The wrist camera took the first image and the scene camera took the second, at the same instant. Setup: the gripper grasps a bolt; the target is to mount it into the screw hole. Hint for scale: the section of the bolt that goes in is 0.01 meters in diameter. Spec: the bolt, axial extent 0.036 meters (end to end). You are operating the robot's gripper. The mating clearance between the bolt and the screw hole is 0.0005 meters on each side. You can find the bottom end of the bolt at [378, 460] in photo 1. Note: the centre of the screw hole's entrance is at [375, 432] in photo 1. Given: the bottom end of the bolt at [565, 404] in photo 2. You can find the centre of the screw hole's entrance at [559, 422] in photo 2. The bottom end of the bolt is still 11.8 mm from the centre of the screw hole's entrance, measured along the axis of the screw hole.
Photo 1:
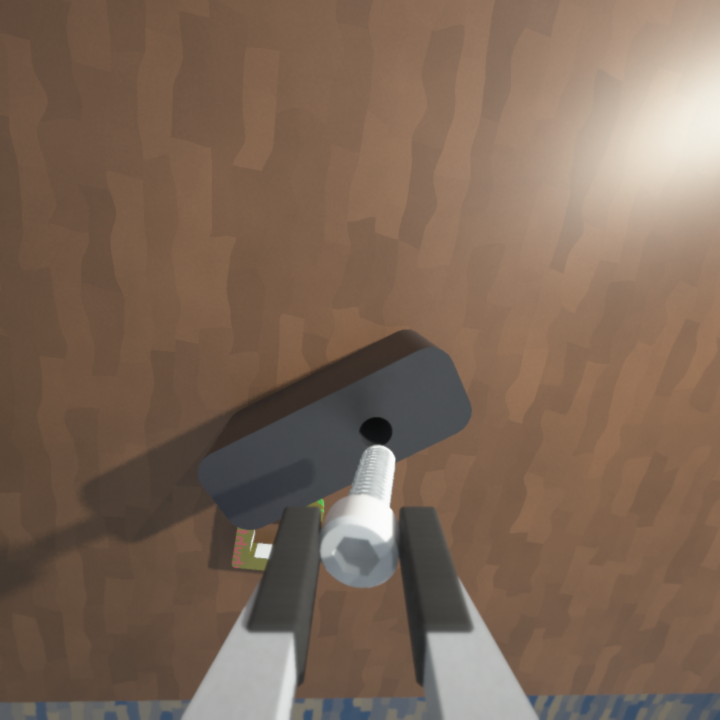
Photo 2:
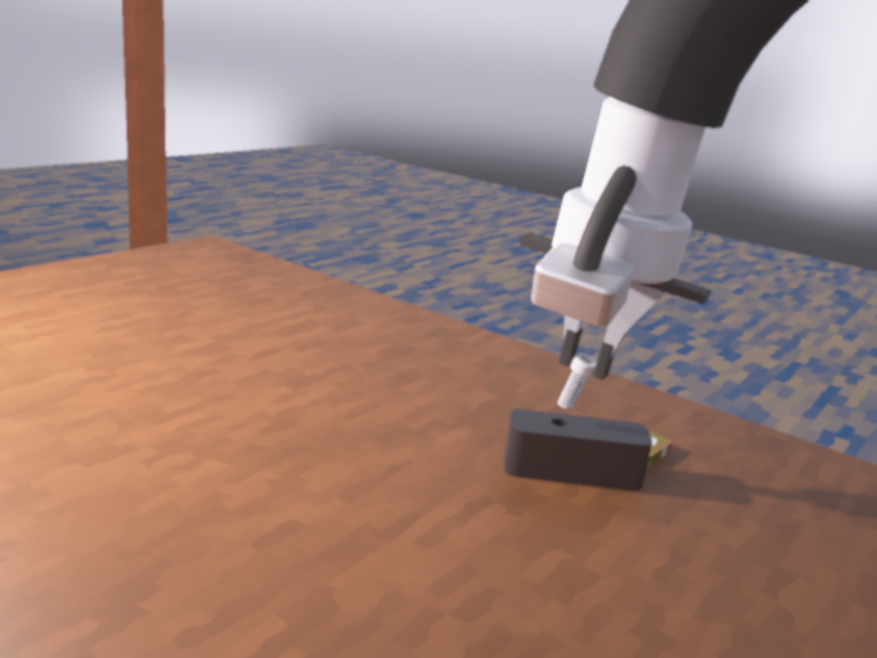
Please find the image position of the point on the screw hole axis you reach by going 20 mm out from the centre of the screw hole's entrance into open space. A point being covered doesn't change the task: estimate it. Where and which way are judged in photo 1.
[386, 468]
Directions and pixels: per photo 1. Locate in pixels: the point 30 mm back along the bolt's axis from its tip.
[361, 534]
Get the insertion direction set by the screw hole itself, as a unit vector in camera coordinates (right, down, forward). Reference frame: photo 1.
[-0.09, -0.26, 0.96]
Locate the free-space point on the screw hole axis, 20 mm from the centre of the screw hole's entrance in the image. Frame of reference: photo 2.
[564, 394]
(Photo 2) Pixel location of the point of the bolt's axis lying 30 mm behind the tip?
[583, 366]
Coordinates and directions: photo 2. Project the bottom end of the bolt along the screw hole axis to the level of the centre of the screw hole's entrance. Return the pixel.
[562, 421]
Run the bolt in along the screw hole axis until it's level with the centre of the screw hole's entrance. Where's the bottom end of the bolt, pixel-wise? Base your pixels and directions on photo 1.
[373, 440]
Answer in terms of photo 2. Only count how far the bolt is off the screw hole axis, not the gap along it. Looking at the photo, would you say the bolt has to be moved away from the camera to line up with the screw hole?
No
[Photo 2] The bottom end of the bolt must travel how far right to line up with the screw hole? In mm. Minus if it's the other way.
-2
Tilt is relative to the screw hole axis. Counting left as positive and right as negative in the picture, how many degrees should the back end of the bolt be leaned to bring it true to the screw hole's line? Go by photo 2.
13.4°
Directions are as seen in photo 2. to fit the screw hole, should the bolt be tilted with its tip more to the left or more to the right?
right
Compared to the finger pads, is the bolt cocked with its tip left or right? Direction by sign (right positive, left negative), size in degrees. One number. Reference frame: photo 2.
-9.8
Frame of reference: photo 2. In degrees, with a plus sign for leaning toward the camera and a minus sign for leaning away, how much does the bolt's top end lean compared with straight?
+7.6°
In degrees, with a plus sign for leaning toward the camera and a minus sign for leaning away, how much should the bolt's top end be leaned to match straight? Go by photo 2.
-7.6°
